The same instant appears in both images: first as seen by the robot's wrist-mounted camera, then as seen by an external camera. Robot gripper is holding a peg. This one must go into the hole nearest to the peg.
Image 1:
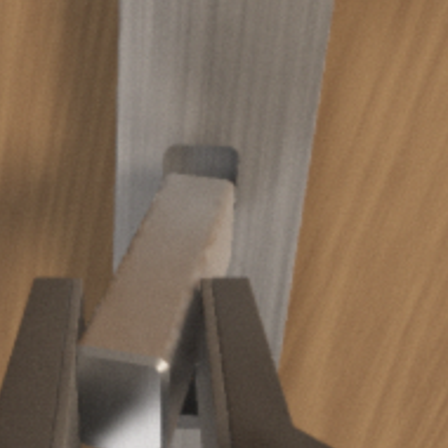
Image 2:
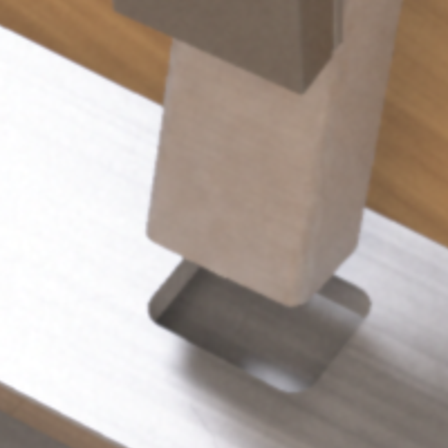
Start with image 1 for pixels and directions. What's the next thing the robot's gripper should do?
Tilt the peg's back end 14° right and 2° away from the camera, pivoting on its tip. Turn it 2° clockwise, as seen from its back end. Move the peg 0.0007 m right and 0.0011 m towards the camera. Then guide it straight in.
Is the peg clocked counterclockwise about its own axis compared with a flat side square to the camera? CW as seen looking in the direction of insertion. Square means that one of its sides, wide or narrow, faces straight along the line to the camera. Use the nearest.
yes
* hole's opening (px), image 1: [198, 190]
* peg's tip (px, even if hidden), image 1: [198, 217]
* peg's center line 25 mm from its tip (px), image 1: [168, 289]
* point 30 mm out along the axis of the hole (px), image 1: [208, 273]
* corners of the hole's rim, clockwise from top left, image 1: [163, 143], [240, 146], [231, 234], [159, 232]
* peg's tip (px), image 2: [250, 245]
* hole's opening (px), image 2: [259, 306]
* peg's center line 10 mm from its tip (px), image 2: [263, 166]
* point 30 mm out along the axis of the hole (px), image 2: [257, 116]
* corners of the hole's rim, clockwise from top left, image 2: [217, 215], [381, 298], [302, 400], [135, 314]
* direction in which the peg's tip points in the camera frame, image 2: [-0.18, 0.82, 0.55]
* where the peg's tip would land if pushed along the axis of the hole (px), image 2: [251, 298]
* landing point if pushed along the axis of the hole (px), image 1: [195, 196]
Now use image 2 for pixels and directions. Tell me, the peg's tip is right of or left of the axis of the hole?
left
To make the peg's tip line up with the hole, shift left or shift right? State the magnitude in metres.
0.0008 m right
